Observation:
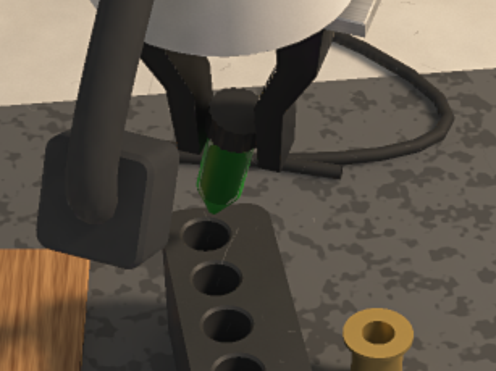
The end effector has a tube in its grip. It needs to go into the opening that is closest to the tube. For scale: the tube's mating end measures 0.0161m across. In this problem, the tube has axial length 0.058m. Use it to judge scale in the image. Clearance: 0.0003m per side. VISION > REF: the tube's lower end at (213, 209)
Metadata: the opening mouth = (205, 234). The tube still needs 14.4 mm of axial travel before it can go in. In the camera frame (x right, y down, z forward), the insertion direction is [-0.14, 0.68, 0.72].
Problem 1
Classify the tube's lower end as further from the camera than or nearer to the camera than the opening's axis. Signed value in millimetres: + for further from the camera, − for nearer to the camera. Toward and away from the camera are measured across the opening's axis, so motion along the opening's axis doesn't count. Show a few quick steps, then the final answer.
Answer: Lower end at (213, 209), opening at (205, 234)
Gap along the axis ≈ 14.4 mm
Pushed straight in, it lands at (214, 238)
Its miss has a component of 5.0 px nearer to the camera
Scale that way ≈ 1.84 px/mm
Offset = 5.0 / 1.84 = 2.7 mm
Answer: -2.7

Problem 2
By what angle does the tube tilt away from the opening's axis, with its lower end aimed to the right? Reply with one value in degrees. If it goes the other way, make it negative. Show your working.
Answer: Lower end at (213, 209)
50 mm back along its center line: (235, 125)
If it were straight, that would be at (208, 100)
The difference has a component of 25.2 px to the right
At about 3.01 px/mm, that's 25.2 / 3.01 = 8.4 mm
Its upper end leans asin(8.4 / 50) = 10° that way, so its lower end points to the left
Answer: -10

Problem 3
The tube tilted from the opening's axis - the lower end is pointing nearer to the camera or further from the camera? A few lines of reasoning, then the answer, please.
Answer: Lower end at (213, 209)
50 mm back along its center line: (235, 125)
If it were straight, that would be at (208, 100)
The difference has a component of 21.0 px nearer to the camera
At about 1.85 px/mm, that's 21.0 / 1.85 = 11.4 mm
Its upper end leans asin(11.4 / 50) = 13° that way, so its lower end points further from the camera
Answer: further
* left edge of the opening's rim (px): (182, 234)
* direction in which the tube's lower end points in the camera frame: [-0.34, 0.50, 0.80]
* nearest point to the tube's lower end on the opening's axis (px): (204, 204)
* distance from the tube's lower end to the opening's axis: 4.1 mm
